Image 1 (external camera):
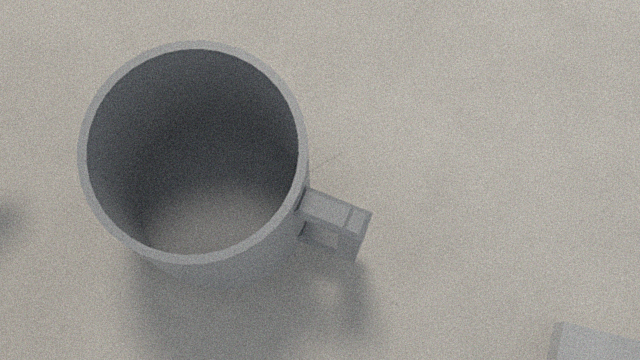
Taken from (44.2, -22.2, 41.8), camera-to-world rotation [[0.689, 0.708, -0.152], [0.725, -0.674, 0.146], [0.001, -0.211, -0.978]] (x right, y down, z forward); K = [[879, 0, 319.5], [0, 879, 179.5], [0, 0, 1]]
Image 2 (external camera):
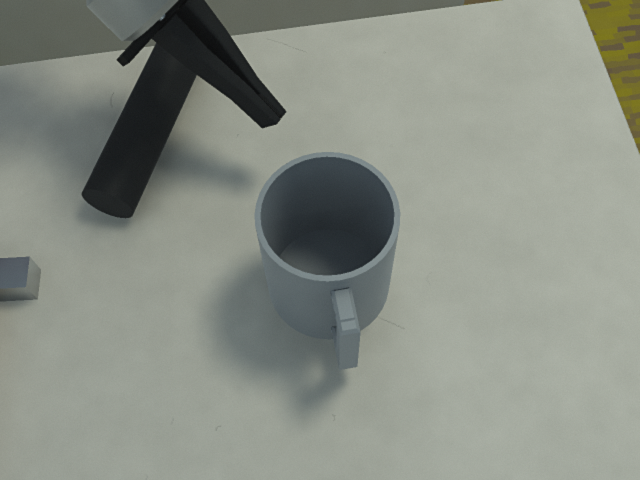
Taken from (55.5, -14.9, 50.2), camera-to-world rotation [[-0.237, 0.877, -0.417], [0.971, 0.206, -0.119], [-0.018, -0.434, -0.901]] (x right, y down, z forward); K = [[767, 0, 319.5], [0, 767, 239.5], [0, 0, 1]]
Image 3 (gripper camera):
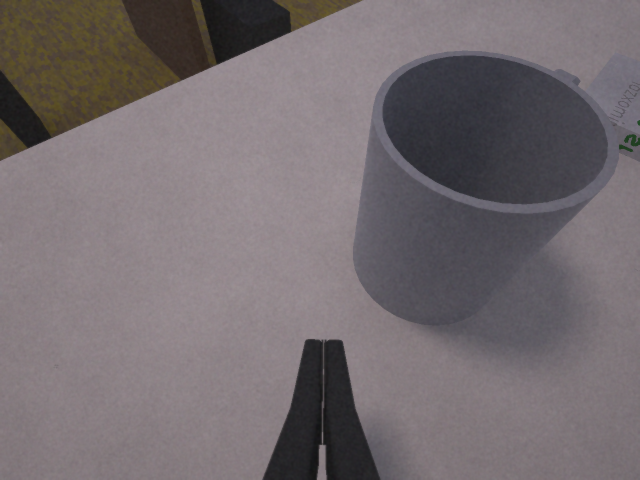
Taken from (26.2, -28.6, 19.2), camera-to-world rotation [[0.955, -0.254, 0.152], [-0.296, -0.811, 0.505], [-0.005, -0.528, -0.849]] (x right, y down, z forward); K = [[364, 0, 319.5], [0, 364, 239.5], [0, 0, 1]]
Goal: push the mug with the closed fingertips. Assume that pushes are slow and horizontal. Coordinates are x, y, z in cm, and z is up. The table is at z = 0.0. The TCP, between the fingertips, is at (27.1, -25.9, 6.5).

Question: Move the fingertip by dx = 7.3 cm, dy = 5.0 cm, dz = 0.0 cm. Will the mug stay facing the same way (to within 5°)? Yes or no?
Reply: Yes
